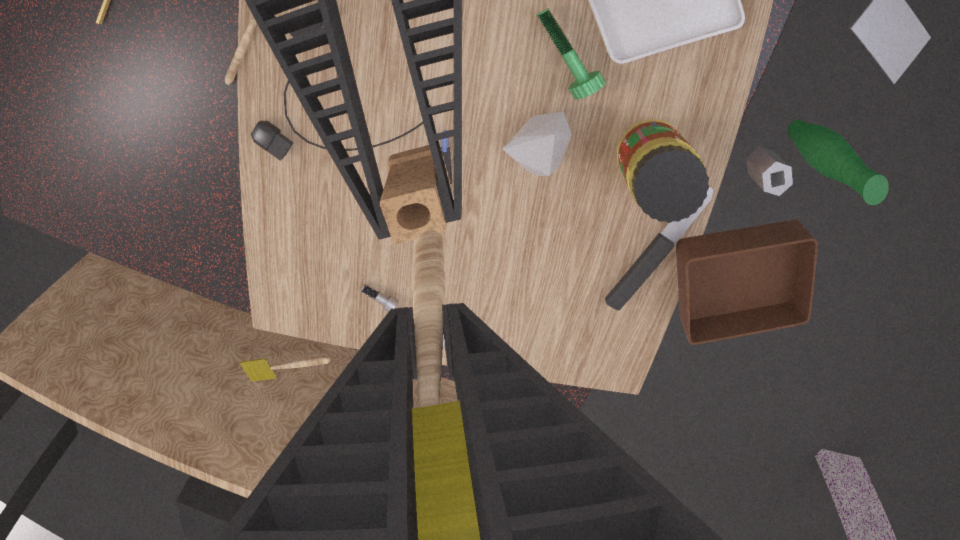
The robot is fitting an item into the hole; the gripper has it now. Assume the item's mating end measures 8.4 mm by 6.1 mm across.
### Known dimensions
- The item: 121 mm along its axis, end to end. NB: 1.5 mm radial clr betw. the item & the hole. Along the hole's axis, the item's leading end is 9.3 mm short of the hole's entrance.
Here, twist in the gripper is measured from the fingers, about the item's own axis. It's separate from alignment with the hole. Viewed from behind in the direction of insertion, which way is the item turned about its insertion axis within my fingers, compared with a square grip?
Anticlockwise
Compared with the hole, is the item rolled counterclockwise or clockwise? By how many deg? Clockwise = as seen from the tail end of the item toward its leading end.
clockwise, 3.3 deg
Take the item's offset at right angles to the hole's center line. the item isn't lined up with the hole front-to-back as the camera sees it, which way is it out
back, away from the camera
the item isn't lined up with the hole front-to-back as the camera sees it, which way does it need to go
forward, toward the camera
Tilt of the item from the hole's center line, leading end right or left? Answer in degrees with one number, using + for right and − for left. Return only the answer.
-0.8
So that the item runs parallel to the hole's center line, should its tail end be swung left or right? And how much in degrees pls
left, 0.8 deg
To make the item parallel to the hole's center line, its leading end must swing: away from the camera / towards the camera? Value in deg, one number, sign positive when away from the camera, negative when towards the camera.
-2.1
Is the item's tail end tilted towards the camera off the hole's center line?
yes
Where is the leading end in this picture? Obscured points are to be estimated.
(430, 235)
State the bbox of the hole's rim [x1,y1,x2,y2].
[396, 203, 430, 229]
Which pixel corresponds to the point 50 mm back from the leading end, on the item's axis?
(429, 321)
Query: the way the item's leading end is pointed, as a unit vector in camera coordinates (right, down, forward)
[-0.06, -0.47, 0.88]
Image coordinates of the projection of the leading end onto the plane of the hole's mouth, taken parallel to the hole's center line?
(430, 223)
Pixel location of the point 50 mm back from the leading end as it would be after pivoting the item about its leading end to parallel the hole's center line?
(425, 328)
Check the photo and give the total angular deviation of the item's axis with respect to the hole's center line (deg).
2.3 deg
